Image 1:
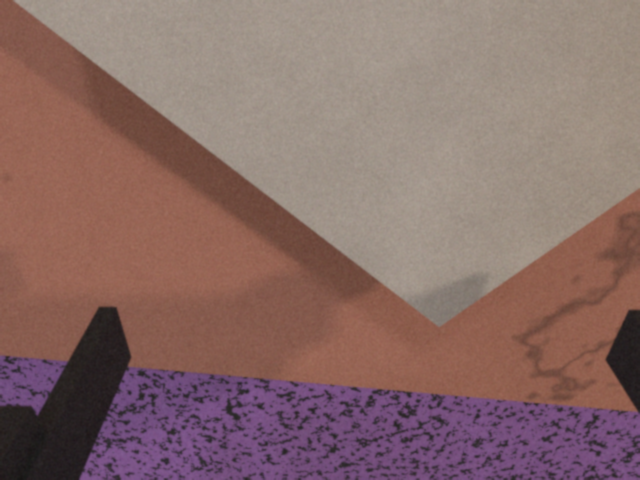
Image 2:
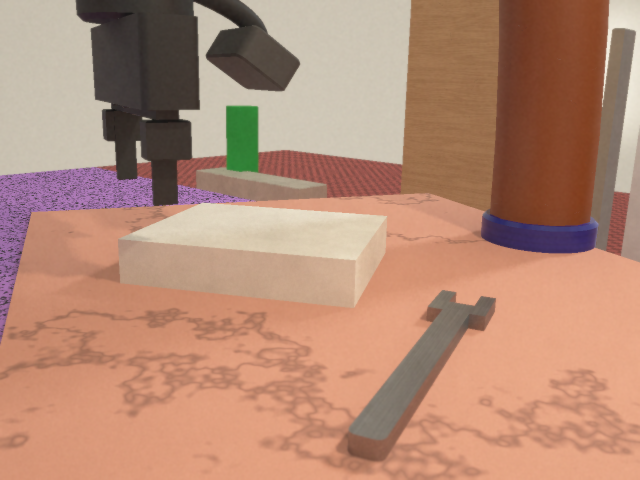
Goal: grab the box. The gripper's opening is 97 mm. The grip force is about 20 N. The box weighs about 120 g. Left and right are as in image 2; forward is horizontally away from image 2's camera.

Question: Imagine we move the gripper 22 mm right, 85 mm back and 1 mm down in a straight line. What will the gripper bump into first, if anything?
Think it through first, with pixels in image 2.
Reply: Path of the gripper's tip: (144, 190) to (143, 222)
Height above the table: 52 mm to 51 mm
Nothing is in the way.
Answer: Nothing
